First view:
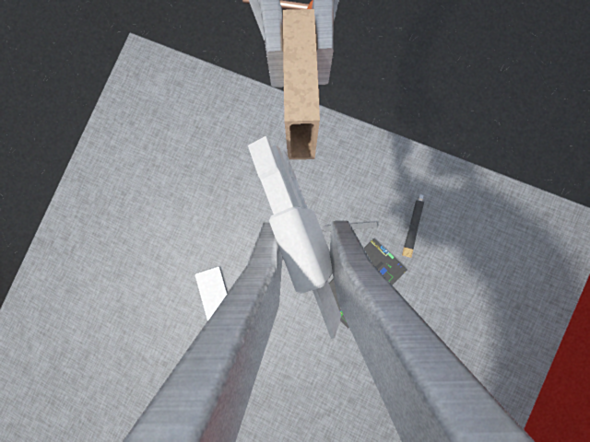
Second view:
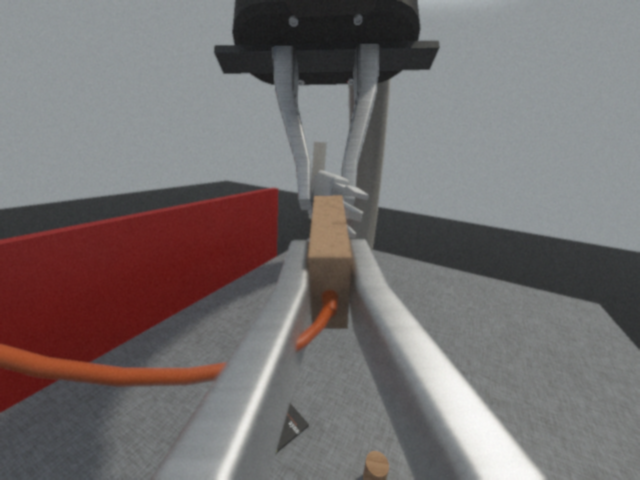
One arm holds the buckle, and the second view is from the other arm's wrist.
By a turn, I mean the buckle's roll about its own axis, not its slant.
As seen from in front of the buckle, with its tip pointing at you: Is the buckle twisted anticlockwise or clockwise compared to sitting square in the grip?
Clockwise
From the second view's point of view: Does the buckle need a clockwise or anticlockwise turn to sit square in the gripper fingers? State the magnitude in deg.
17° anticlockwise
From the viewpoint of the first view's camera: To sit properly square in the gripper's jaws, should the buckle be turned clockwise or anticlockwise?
Clockwise
